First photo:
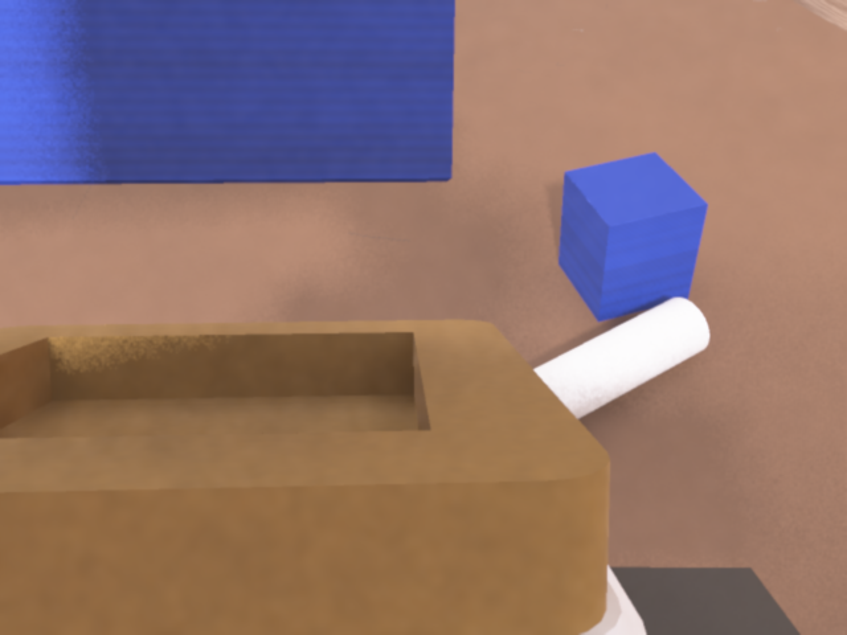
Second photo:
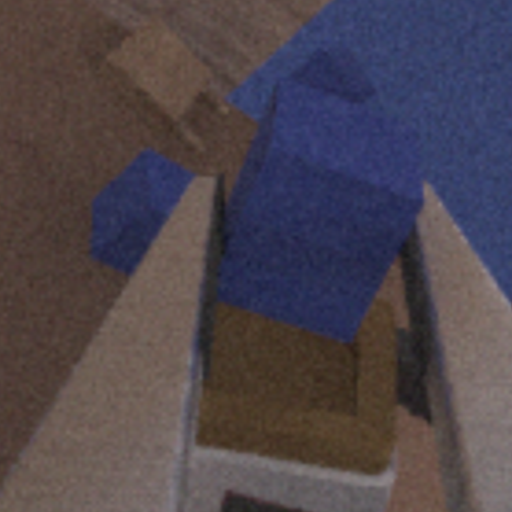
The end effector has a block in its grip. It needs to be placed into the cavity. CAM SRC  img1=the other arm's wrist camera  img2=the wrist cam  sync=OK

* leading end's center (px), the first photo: [227, 150]
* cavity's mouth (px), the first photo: [185, 370]
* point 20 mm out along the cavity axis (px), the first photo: [168, 16]
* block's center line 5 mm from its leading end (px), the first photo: [221, 61]
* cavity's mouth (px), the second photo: [280, 348]
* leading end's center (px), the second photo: [282, 277]
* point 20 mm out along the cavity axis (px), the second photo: [299, 253]
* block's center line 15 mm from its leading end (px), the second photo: [315, 206]
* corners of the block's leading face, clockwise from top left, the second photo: [221, 216], [348, 260], [349, 344], [206, 297]
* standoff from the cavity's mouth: 12.9 mm
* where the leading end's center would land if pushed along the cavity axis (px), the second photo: [270, 337]
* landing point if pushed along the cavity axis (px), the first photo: [236, 363]

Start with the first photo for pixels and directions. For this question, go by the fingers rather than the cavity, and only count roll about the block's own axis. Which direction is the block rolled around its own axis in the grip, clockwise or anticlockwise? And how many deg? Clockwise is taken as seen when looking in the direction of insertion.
clockwise, 2.5°

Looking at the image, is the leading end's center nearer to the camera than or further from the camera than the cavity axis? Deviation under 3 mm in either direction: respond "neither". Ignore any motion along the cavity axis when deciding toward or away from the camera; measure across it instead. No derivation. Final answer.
neither

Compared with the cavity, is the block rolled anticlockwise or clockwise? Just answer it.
anticlockwise

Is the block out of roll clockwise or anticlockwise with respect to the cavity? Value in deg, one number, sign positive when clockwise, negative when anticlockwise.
-2.1

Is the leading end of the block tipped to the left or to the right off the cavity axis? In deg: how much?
right, 2.2°

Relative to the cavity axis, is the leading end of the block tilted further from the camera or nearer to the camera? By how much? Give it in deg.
further, 11.3°

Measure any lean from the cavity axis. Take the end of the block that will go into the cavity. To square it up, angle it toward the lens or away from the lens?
Toward the lens
